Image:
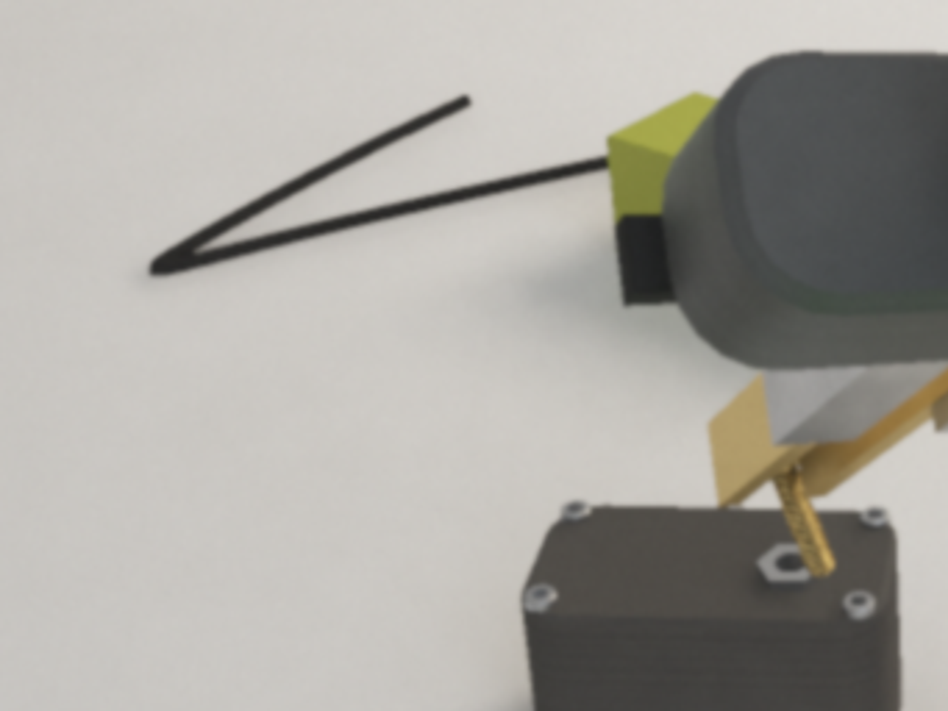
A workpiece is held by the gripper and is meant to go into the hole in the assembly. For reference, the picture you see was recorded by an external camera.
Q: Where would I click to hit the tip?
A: (821, 566)
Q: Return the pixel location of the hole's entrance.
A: (791, 562)
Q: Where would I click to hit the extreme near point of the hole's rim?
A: (791, 572)
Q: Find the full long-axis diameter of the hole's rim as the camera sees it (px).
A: 34
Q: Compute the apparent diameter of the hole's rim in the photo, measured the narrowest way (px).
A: 20
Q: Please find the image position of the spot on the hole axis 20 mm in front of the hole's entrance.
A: (786, 484)
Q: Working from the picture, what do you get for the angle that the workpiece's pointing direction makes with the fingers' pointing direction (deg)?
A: 41.6
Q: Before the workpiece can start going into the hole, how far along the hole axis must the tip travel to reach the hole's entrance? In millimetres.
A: 10.0 mm
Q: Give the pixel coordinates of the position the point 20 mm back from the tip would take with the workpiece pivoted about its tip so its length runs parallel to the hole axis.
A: (817, 485)
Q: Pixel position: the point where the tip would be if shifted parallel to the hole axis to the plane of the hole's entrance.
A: (823, 605)
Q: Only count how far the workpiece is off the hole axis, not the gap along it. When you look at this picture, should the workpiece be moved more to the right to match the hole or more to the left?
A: left
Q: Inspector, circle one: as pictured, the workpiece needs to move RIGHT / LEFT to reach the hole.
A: Left
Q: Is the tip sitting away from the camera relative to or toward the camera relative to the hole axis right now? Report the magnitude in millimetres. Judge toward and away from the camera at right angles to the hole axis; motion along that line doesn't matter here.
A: 15.8 mm toward
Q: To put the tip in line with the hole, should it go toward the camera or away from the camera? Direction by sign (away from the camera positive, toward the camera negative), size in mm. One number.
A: +15.8
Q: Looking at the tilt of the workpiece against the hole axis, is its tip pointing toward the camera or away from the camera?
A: Away
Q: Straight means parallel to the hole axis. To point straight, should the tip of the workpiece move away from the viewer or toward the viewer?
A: toward
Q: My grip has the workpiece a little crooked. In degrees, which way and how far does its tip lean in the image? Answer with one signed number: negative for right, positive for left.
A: -12.2°
